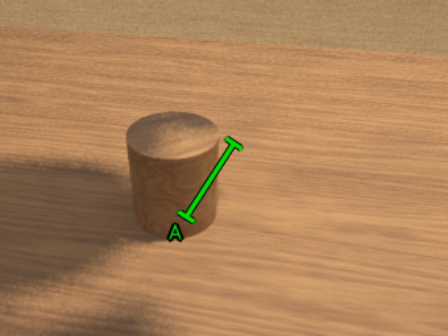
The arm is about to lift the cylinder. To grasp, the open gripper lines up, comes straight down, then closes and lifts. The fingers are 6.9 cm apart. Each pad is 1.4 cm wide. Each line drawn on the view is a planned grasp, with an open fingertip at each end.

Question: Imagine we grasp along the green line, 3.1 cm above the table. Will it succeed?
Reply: No.
